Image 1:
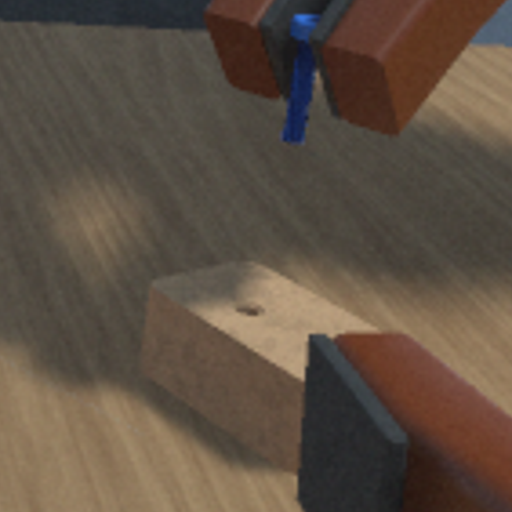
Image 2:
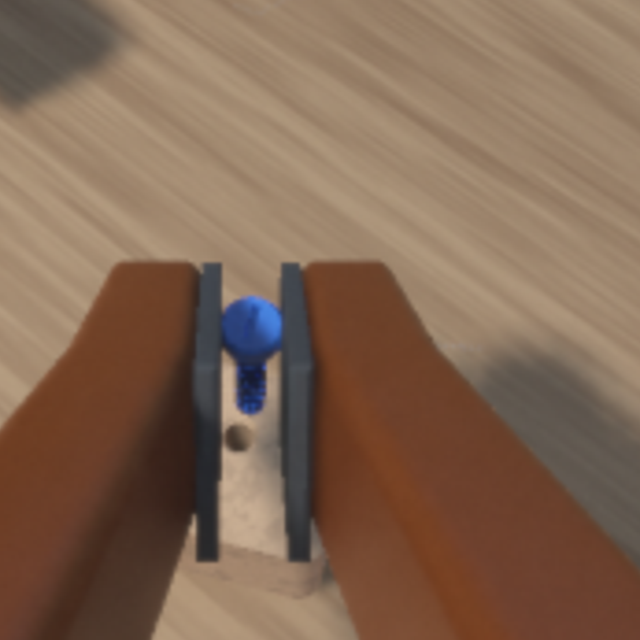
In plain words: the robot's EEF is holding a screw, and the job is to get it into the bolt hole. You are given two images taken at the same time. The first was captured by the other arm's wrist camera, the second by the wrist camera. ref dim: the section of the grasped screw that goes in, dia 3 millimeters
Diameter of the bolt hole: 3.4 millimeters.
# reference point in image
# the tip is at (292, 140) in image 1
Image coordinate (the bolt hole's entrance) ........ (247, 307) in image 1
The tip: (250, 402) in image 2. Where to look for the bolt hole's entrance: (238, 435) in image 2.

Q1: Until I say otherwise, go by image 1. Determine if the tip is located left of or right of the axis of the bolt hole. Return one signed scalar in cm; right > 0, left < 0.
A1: 0.2
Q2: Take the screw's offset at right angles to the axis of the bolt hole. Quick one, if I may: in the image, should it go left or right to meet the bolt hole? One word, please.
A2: left
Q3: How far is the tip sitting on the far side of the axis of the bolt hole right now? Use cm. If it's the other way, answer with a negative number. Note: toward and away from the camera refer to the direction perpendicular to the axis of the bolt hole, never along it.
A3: 0.6
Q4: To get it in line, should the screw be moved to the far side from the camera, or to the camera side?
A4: To the camera side, 6 mm.
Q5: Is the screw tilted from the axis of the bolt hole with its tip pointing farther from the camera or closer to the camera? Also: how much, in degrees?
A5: 0.0 deg
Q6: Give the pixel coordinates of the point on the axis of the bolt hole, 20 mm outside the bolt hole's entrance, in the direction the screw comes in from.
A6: (272, 170)
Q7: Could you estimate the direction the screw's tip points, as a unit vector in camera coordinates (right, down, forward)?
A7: [-0.08, 0.91, 0.40]
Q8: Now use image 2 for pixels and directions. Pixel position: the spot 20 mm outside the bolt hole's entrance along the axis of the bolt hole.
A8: (239, 356)
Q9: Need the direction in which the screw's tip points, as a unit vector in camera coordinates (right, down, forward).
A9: [0.00, 0.55, 0.84]
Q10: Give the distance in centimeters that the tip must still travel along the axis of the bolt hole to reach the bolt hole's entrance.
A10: 2.3 cm
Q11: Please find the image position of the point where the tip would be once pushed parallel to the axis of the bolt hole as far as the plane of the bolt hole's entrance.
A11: (248, 487)
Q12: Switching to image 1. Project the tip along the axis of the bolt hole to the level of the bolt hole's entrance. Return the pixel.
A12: (263, 292)
